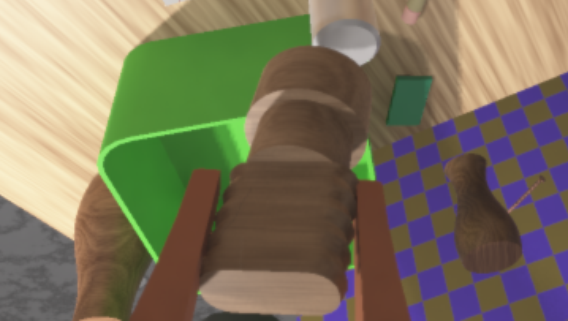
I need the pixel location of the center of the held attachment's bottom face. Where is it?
x=316, y=90
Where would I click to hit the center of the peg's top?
x=347, y=47
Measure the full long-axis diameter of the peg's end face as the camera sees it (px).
59 px
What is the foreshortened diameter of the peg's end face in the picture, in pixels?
42 px
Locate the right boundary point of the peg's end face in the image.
x=376, y=44
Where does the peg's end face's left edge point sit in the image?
x=317, y=51
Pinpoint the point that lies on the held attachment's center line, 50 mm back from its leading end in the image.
x=278, y=252
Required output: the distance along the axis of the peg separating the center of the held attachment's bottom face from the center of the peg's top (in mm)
15 mm
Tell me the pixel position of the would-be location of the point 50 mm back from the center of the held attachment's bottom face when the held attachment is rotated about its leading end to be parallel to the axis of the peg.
x=330, y=268
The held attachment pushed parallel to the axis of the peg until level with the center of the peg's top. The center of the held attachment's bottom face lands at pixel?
x=313, y=52
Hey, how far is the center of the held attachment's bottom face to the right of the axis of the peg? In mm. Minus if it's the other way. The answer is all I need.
-10
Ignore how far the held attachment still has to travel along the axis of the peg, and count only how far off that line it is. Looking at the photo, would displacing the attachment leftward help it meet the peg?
No
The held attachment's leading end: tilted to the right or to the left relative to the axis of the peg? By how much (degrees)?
Right, 12 degrees
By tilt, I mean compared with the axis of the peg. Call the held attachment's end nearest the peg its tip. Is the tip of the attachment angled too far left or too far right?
Too far right
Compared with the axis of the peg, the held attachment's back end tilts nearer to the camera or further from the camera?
Nearer
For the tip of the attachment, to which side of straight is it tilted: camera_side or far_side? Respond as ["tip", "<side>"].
["tip", "far_side"]
